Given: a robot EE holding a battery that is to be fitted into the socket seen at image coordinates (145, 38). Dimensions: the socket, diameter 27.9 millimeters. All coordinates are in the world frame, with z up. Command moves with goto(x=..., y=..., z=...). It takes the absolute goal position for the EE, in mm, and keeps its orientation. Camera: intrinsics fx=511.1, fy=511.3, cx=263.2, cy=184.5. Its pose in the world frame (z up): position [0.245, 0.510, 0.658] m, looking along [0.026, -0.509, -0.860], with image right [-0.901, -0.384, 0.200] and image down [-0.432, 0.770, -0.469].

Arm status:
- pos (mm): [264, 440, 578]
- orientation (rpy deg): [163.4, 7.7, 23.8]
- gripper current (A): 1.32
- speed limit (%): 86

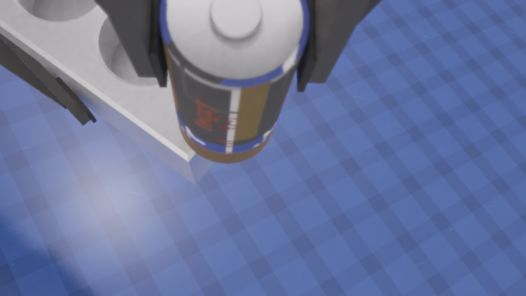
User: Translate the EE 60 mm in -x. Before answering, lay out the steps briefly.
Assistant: Now at [264, 440, 578]
Move by [-60, 0, 0]
x: 264 - 60 = 204
y: 440 + 0 = 440
z: 578 + 0 = 578
Answer: goto(x=204, y=440, z=578)
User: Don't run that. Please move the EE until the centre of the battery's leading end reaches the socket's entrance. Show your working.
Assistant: Now at [264, 440, 578]
Move by [34, -18, -7]
x: 264 + 34 = 298
y: 440 - 18 = 422
z: 578 - 7 = 571
Answer: goto(x=298, y=422, z=571)
